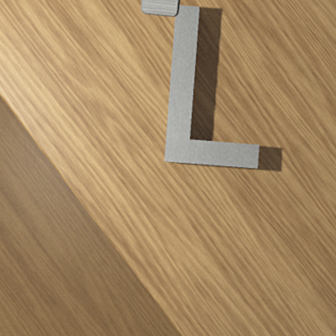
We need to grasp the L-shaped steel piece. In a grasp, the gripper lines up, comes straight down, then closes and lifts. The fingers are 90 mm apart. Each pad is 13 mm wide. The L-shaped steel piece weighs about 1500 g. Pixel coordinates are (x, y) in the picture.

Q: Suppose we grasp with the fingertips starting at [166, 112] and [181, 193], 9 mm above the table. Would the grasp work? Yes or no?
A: No
